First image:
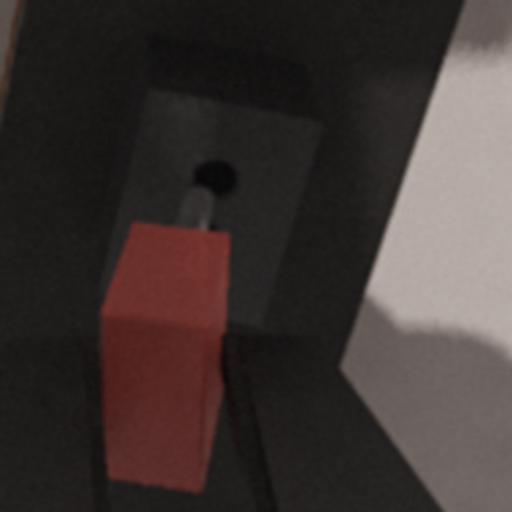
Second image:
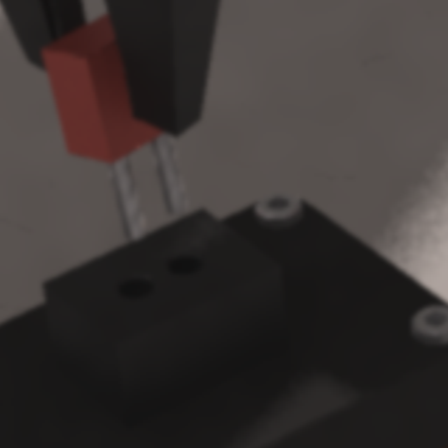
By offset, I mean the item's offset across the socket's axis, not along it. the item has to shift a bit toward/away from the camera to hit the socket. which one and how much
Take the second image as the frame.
toward, 2.2 mm
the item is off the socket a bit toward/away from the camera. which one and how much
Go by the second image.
away, 2.2 mm
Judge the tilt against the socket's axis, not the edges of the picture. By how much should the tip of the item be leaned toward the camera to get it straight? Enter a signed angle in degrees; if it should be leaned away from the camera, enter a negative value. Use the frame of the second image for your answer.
-10°
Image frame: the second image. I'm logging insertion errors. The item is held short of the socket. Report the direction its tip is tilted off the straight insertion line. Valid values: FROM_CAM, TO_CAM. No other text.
TO_CAM
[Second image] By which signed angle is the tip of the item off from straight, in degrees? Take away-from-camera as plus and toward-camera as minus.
-10°
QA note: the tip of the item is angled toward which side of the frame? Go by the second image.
Right
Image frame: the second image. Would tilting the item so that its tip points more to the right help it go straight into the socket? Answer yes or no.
no
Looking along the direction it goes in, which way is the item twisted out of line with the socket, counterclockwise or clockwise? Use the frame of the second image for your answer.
It's twisted 12° counterclockwise out of line.
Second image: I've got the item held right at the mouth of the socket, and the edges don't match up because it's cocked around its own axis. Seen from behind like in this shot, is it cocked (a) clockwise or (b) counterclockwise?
b
